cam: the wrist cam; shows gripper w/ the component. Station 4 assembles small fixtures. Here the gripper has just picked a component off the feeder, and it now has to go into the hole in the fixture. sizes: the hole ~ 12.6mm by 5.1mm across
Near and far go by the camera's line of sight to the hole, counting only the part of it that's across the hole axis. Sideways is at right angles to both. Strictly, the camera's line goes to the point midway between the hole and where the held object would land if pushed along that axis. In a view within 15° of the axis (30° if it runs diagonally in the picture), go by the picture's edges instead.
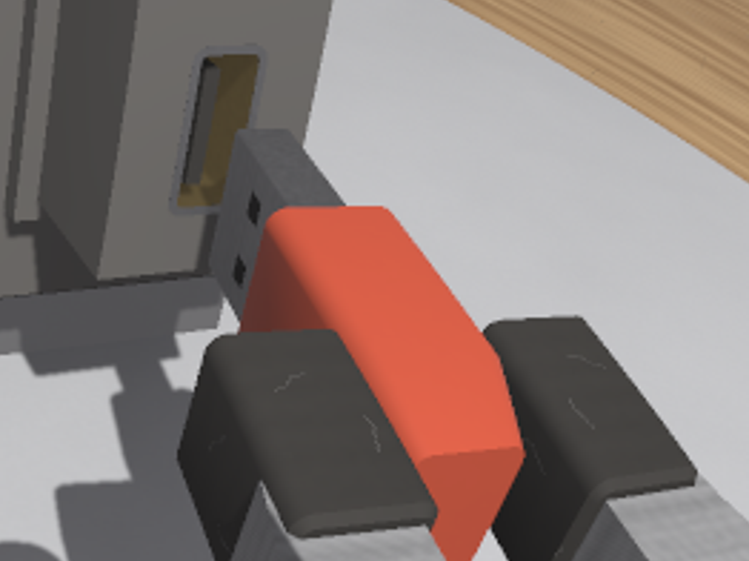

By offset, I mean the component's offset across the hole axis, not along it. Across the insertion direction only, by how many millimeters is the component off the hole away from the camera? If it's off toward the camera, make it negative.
+3.9 mm

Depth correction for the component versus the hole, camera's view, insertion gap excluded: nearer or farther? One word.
nearer

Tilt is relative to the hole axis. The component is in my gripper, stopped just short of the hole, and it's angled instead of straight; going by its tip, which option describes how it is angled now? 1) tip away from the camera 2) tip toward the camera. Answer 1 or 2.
1

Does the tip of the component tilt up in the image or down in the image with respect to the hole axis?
Up

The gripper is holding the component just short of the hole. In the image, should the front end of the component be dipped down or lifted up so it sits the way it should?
down
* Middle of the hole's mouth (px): [218, 132]
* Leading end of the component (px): [247, 198]
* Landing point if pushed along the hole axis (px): [227, 178]
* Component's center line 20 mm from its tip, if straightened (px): [396, 352]
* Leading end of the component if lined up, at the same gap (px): [238, 151]
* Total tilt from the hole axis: 9°
